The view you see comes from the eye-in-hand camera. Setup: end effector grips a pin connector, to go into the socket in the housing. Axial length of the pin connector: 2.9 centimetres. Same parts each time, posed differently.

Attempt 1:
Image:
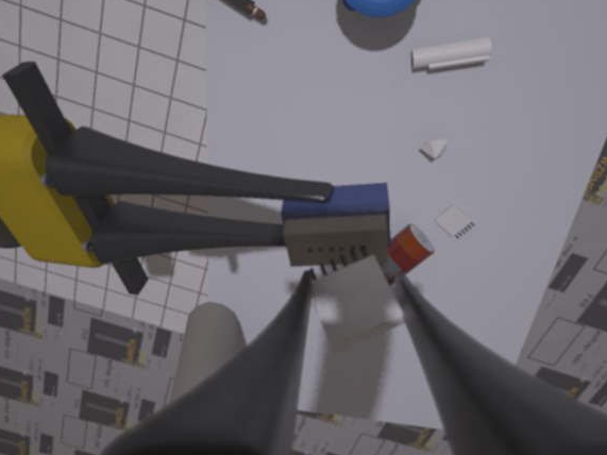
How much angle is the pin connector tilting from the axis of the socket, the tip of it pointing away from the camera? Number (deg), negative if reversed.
-3
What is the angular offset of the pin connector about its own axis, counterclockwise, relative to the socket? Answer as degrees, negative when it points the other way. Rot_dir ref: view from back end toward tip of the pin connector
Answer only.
12
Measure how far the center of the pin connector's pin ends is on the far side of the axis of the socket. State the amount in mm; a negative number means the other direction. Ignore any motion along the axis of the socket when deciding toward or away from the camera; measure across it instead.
-0.2
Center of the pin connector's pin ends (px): (336, 258)
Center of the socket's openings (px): (336, 249)

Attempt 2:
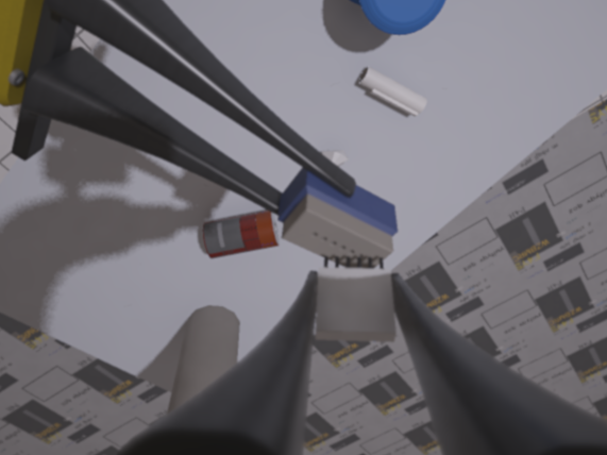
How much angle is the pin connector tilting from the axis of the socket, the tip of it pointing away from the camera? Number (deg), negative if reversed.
1
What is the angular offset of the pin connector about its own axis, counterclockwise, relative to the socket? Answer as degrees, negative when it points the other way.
33
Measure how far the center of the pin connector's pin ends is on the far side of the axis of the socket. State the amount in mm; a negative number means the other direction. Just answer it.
3.6
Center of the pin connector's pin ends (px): (353, 257)
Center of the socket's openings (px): (337, 245)

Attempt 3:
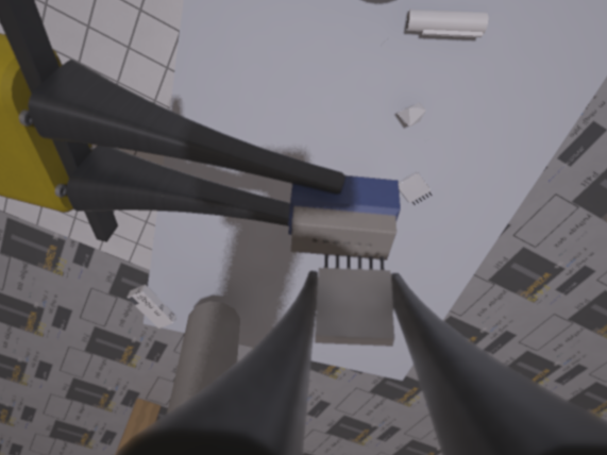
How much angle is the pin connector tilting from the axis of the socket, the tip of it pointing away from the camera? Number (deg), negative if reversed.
0
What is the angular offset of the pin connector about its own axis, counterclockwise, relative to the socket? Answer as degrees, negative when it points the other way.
5
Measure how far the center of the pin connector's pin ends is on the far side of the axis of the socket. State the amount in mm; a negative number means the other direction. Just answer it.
0.2
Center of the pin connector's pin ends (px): (354, 256)
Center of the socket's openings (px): (341, 243)

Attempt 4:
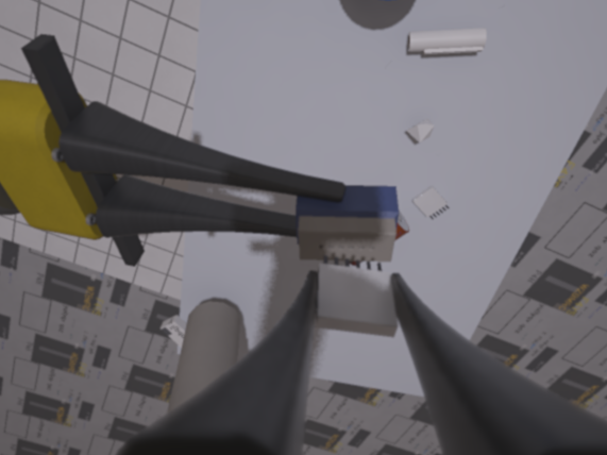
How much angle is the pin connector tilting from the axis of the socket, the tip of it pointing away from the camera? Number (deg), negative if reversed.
13
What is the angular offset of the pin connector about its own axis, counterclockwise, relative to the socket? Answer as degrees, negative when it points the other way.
-9
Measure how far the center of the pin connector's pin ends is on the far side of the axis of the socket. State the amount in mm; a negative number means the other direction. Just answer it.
-5.9
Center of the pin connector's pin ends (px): (352, 260)
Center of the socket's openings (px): (346, 247)

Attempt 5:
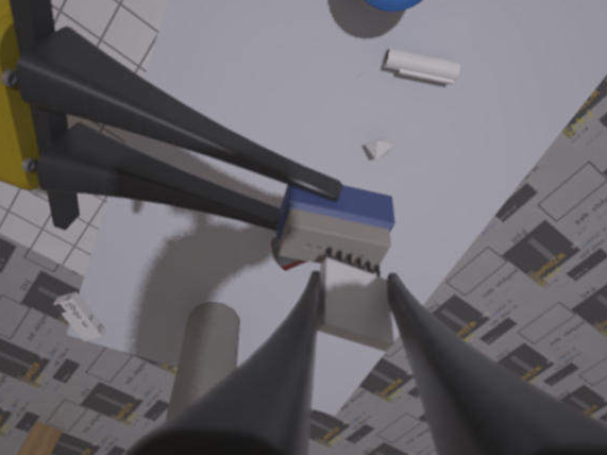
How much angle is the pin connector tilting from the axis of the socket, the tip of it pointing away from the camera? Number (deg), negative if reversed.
0
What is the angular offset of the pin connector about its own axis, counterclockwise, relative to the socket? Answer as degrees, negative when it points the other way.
-12
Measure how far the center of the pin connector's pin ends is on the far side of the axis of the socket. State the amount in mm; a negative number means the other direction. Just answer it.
1.9
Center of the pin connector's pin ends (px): (354, 257)
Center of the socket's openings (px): (333, 251)

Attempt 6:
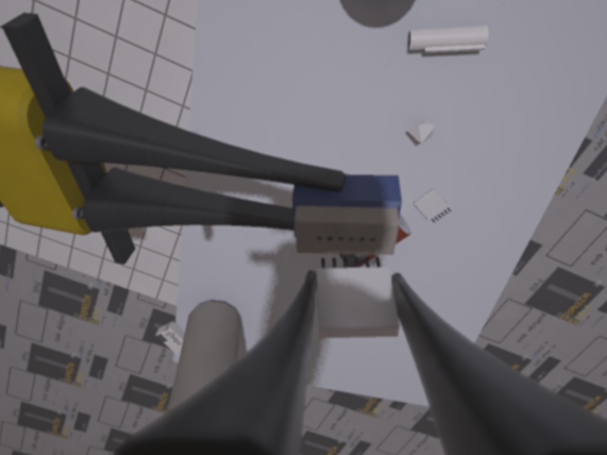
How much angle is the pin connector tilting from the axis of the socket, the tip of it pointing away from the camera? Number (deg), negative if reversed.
6
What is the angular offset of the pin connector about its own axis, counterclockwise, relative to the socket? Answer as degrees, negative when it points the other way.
0
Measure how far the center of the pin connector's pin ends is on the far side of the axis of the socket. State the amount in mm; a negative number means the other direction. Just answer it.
2.5
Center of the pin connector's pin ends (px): (350, 258)
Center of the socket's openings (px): (345, 239)

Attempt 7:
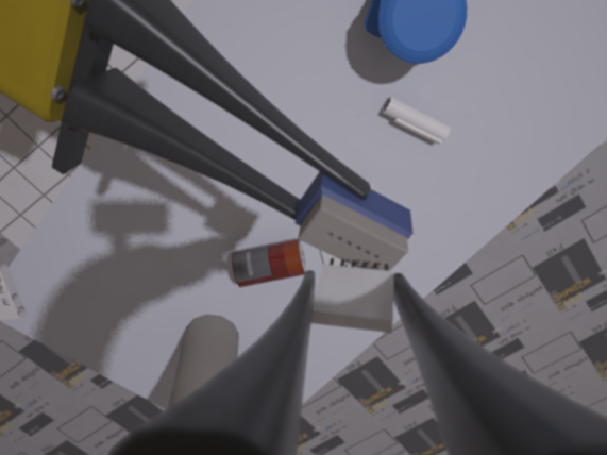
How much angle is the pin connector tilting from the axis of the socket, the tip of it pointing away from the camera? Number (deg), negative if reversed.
10
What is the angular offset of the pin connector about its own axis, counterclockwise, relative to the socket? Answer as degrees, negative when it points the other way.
29
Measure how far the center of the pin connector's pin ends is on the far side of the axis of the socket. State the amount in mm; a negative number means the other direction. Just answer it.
3.8
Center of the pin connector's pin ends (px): (359, 262)
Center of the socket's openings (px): (352, 246)

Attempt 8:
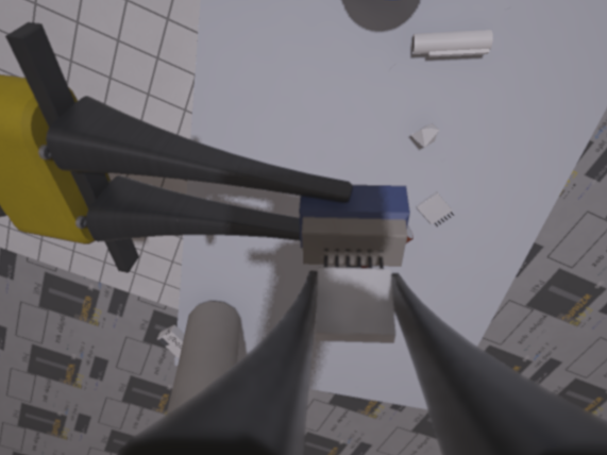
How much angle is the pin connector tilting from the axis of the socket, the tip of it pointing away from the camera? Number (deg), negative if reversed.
0
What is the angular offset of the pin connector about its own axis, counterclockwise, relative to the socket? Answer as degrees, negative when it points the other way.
0
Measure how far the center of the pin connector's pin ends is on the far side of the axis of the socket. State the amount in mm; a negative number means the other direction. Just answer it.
0.0
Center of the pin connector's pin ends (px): (353, 257)
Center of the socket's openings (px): (353, 251)
